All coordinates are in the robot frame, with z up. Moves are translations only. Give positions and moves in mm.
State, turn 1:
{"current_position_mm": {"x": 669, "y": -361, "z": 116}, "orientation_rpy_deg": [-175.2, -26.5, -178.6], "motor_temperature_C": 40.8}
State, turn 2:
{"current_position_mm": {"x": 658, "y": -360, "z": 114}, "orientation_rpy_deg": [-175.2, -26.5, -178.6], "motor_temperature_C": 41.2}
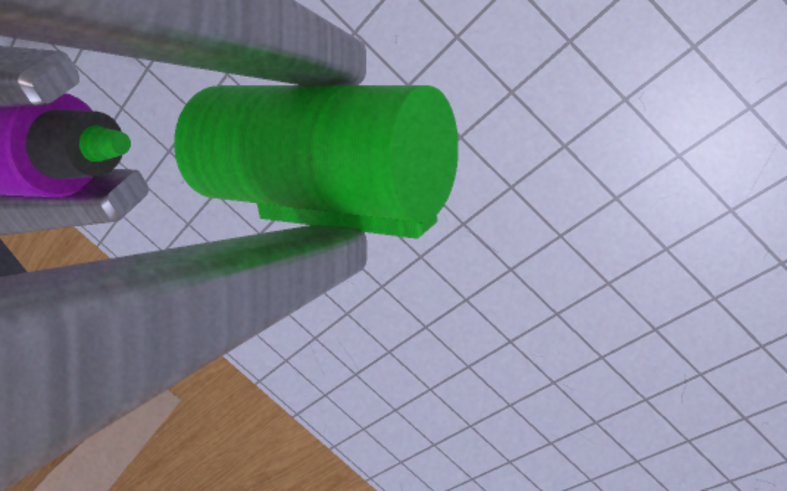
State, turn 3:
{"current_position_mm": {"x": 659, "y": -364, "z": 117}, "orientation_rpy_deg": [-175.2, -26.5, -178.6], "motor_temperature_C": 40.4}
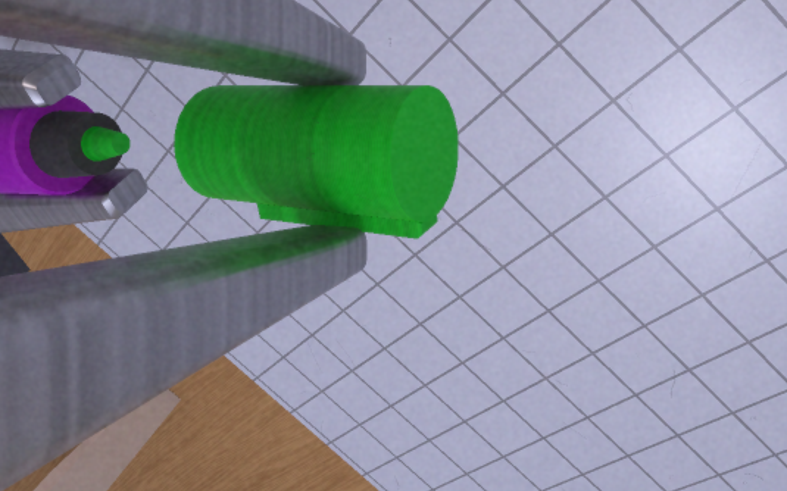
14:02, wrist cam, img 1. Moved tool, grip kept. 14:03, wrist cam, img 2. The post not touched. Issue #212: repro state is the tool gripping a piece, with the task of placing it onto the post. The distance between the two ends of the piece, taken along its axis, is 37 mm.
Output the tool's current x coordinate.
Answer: 659 mm
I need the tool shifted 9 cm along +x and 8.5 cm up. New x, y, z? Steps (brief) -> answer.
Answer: Now at {"x": 659, "y": -364, "z": 117}
Move by {"x": 90, "y": 0, "z": 85}
x: 659 + 90 = 749
y: -364 + 0 = -364
z: 117 + 85 = 202
Final answer: {"x": 749, "y": -364, "z": 202}
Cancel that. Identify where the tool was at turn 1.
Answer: {"x": 669, "y": -361, "z": 116}
